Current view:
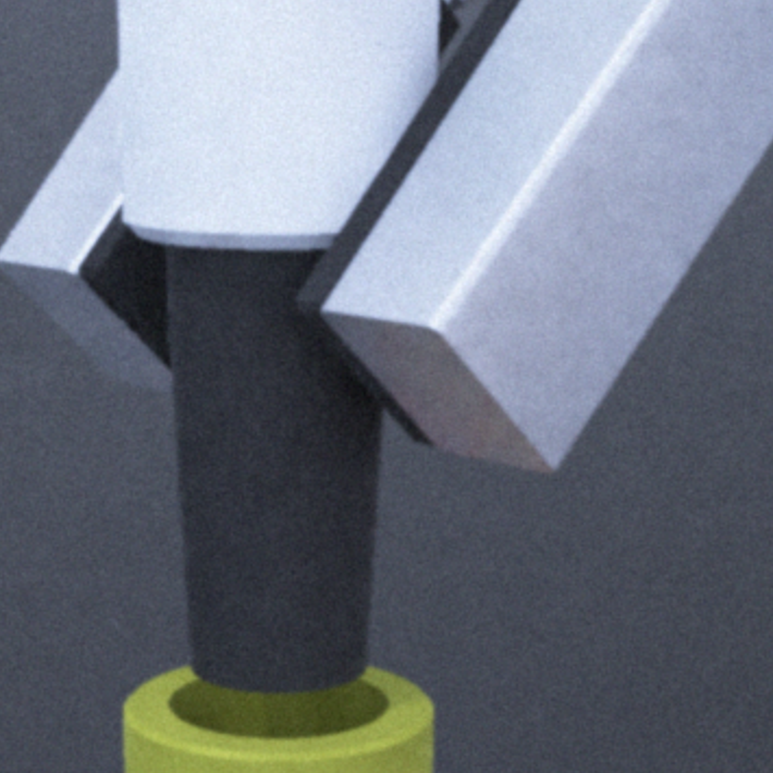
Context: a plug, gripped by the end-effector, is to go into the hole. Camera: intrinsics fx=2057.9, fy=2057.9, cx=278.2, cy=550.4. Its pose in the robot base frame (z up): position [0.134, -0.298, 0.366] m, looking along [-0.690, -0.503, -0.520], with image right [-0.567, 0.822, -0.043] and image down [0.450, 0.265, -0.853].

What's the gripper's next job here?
It's lined up and straight, so push it straight in.

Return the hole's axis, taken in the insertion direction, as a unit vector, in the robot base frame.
[0.26, 0.13, -0.96]

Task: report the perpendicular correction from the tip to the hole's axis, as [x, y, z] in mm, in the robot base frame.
[0.0, 0.0, 0.0]

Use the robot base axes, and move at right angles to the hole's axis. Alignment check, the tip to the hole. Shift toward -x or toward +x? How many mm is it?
0.0 mm
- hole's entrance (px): (278, 701)
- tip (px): (278, 665)
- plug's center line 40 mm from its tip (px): (278, 58)
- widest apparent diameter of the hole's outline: 220 px
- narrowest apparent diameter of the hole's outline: 71 px
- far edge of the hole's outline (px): (278, 667)
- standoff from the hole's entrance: 2.6 mm
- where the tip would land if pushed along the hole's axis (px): (278, 701)
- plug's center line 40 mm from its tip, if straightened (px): (278, 58)
